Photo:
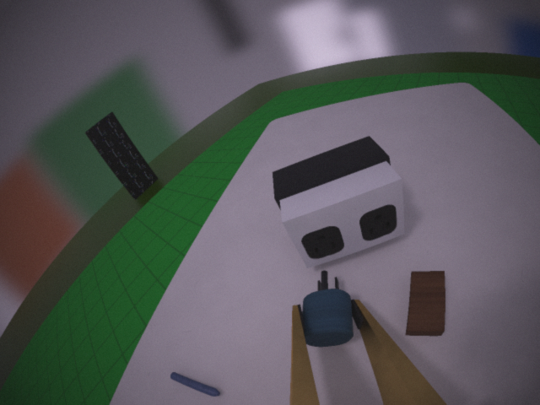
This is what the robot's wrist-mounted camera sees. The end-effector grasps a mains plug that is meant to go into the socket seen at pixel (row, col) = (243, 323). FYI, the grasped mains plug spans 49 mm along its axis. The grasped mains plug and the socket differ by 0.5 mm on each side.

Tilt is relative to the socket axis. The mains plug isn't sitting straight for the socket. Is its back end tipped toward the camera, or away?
Toward
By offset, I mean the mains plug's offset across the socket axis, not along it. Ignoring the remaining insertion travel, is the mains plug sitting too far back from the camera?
Yes.
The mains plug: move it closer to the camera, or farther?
Closer
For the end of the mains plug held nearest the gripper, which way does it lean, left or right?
left
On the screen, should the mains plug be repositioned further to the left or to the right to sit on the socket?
It should be repositioned further to the right.
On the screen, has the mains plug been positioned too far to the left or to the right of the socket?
It has been positioned too far to the left.
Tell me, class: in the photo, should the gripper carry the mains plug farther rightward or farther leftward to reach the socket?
It should carry it farther rightward.
